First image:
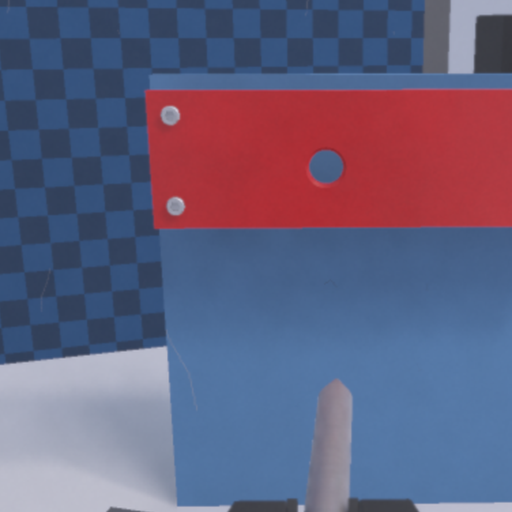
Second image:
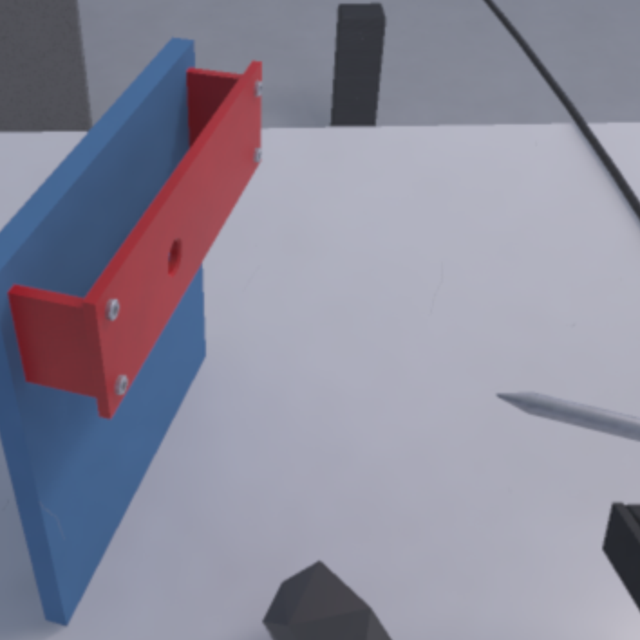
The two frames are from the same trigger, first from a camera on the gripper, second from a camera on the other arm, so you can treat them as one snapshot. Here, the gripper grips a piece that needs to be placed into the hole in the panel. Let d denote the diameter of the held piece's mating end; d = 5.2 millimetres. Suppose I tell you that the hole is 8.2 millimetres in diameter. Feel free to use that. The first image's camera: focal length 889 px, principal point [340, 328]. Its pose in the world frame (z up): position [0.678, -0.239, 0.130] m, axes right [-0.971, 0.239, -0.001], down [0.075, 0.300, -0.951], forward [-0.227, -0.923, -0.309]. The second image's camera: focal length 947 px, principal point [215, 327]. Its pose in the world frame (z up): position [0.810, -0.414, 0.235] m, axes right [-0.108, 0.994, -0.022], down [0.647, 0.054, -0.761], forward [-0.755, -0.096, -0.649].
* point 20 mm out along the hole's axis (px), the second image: [255, 272]
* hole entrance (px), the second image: [175, 257]
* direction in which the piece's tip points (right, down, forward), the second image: [-0.93, -0.23, 0.29]

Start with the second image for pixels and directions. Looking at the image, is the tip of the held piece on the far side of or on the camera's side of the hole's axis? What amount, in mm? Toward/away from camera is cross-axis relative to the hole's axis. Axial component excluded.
far side, 16 mm

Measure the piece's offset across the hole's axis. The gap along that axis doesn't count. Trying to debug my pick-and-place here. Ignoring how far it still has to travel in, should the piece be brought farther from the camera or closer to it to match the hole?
Closer
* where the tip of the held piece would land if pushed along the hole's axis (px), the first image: [330, 264]
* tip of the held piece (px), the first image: [336, 380]
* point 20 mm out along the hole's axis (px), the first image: [326, 180]
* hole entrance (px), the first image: [326, 167]
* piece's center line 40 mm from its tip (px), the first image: [326, 505]
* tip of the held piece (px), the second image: [496, 394]

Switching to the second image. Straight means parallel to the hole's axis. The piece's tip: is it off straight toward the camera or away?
Away, by 2°.

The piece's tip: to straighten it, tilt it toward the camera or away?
Toward, by 2°.
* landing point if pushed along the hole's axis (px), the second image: [180, 329]
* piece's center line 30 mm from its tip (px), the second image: [632, 427]
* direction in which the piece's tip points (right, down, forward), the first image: [0.03, -0.32, 0.95]

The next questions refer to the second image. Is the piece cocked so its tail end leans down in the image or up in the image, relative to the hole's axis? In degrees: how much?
down, 2°

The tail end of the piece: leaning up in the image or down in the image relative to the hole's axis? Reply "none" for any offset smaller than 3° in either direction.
none

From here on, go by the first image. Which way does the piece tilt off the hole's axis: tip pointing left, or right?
right

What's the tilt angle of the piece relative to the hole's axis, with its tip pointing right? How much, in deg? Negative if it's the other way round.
3
